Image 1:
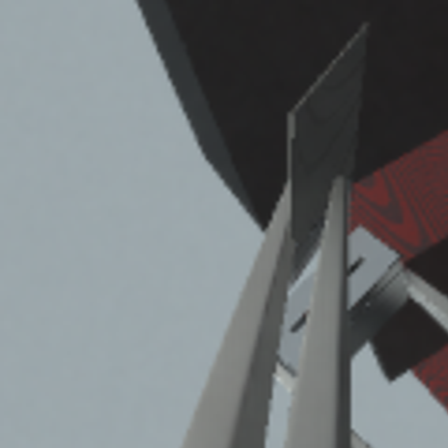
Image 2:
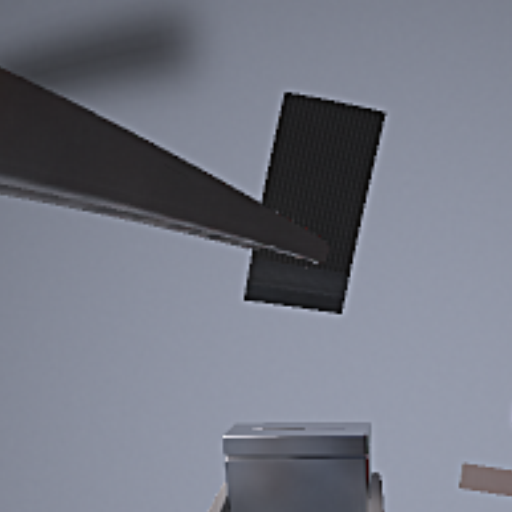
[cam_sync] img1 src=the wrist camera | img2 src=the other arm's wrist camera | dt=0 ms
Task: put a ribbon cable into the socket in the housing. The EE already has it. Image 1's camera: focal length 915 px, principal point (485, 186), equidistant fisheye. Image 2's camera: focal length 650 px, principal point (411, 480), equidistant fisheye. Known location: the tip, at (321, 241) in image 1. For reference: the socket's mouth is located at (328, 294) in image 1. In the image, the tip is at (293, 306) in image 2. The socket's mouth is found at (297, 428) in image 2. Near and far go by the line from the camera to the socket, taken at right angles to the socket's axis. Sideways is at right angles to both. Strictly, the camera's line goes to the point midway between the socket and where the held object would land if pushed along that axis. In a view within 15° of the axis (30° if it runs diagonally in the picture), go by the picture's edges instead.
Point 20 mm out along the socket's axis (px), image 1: (311, 256)
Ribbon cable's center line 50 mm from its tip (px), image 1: (330, 67)
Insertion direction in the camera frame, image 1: [0.03, 0.51, 0.86]
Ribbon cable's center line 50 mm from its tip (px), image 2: (335, 101)
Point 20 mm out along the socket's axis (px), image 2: (294, 351)
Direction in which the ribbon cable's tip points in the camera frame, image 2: [-0.22, 0.90, 0.39]
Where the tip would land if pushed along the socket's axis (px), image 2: (298, 433)
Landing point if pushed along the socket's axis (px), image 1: (346, 303)

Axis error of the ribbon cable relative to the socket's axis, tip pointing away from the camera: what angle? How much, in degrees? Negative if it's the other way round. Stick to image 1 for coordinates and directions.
-1.6

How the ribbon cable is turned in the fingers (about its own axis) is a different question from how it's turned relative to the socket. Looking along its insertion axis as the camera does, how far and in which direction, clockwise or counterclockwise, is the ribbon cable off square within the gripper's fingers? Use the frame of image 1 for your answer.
It's 25.3° clockwise off square in the fingers.

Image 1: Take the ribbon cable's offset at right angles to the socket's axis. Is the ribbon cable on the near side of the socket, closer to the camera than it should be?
Yes

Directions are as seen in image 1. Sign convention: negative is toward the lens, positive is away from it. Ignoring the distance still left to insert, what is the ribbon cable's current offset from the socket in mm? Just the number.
-4

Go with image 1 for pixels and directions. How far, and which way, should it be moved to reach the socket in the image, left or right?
3 mm left

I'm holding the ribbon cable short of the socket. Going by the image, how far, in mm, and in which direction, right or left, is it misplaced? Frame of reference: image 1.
3 mm, right

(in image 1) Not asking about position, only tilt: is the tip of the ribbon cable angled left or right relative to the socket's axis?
Left

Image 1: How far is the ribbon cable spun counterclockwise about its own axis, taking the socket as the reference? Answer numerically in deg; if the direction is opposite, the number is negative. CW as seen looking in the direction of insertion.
14.9

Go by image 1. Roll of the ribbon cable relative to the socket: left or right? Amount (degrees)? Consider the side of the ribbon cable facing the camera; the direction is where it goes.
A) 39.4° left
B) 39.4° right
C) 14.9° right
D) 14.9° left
C
